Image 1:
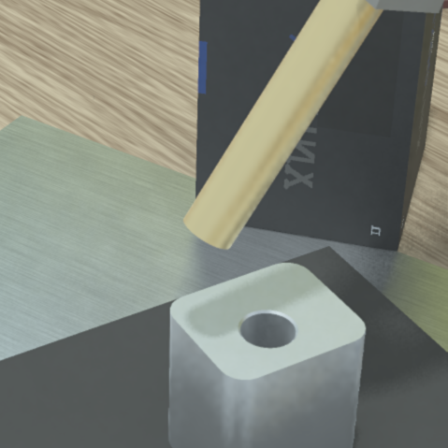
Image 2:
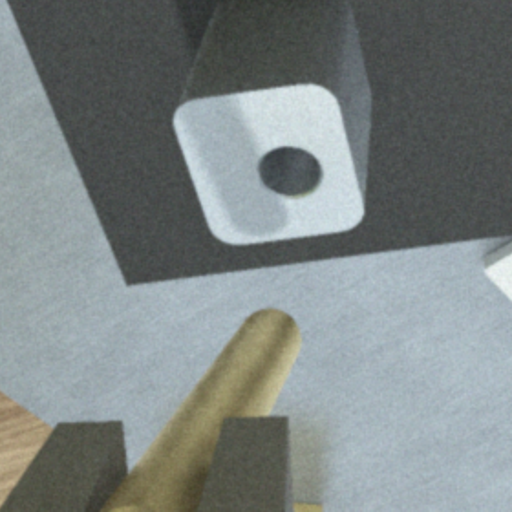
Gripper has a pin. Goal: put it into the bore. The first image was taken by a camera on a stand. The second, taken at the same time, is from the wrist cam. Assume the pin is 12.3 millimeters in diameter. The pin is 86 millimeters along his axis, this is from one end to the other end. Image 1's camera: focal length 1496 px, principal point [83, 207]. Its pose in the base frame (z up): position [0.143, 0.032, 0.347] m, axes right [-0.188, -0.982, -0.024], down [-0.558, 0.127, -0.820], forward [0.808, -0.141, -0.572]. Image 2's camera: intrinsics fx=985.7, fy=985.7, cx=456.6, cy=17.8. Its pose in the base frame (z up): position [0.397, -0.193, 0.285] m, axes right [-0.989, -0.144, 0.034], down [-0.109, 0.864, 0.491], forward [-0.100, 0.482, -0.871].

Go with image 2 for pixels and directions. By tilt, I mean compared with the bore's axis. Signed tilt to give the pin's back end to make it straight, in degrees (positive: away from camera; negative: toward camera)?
+32°

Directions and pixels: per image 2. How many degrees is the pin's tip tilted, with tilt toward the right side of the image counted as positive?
7°

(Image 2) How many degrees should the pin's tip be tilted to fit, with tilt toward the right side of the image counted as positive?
-7°

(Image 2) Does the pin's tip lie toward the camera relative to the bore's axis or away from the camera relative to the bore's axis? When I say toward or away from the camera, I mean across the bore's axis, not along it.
Away

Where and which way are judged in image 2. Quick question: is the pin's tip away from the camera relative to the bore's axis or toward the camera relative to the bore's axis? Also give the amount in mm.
Away, 15.9 mm
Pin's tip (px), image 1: [207, 232]
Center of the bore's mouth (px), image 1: [268, 328]
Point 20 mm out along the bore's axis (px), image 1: [272, 261]
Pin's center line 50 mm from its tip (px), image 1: [326, 45]
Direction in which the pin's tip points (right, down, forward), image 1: [-0.48, 0.81, 0.34]
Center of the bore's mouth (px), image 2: [289, 173]
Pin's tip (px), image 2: [269, 340]
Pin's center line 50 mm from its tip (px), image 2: [209, 438]
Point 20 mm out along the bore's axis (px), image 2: [277, 237]
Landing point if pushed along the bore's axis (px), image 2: [288, 230]
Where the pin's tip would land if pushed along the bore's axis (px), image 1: [204, 339]

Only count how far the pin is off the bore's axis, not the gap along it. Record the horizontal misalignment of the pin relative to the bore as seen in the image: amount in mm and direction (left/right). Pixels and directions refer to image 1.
15.0 mm left
